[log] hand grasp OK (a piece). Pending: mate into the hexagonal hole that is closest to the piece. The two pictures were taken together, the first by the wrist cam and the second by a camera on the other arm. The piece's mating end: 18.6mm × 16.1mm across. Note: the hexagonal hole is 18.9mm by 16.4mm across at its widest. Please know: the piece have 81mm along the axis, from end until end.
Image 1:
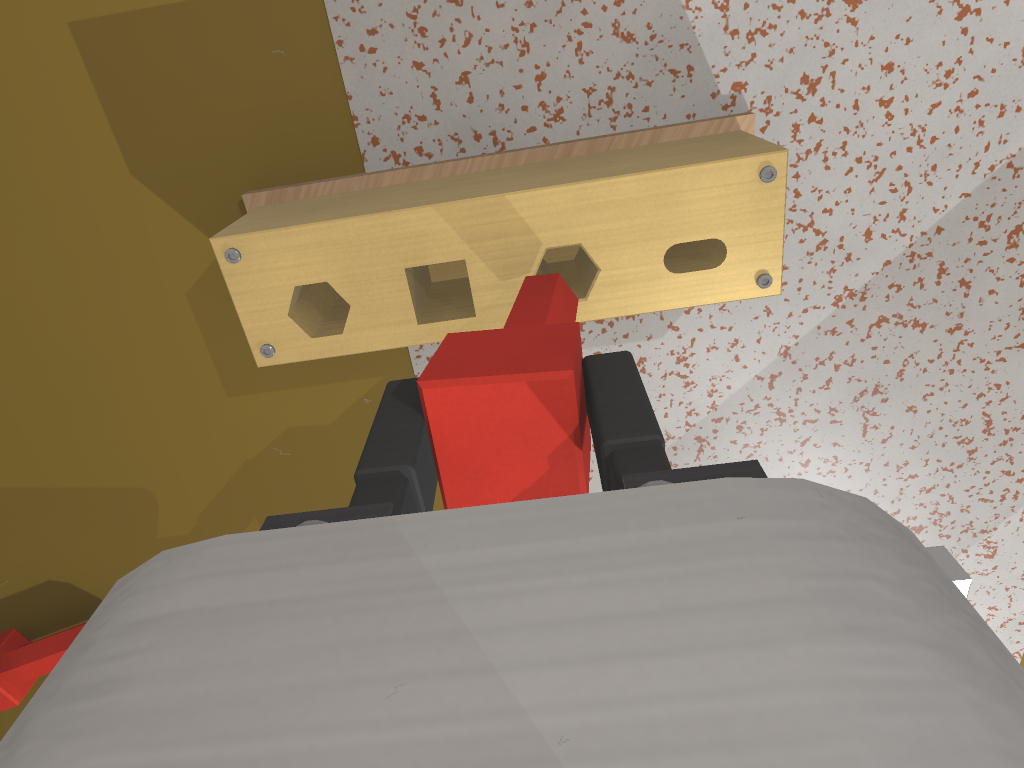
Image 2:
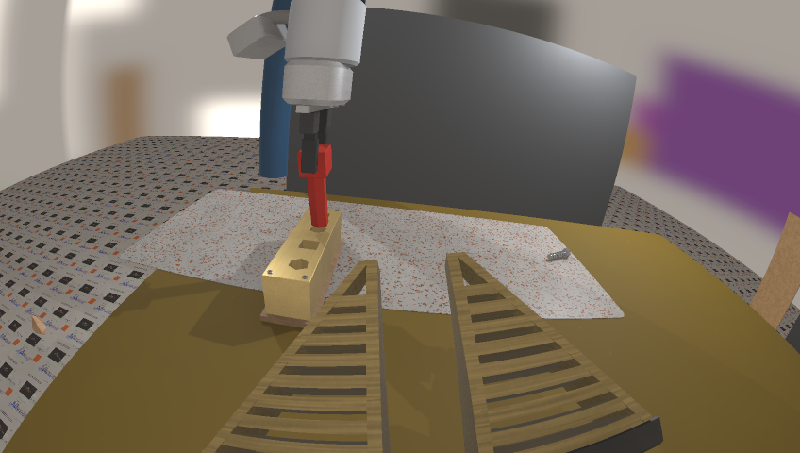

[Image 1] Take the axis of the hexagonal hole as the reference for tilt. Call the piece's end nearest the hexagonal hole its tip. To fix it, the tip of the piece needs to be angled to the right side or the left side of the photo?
It needs to be angled to the left side.

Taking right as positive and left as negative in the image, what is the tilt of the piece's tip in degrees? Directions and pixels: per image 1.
7°

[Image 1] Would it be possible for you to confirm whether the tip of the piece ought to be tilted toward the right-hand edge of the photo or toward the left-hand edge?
It ought to be tilted toward the left-hand edge.

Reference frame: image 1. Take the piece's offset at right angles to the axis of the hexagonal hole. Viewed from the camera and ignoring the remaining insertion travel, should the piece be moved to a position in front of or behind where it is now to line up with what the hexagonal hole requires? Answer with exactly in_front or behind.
in_front

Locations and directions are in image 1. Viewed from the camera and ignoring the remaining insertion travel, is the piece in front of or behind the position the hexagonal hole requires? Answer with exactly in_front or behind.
behind

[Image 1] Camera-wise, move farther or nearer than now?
Nearer

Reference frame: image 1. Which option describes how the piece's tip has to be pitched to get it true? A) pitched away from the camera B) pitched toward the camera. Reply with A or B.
B

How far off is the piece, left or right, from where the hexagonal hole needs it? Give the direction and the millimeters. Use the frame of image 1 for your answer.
7 mm left
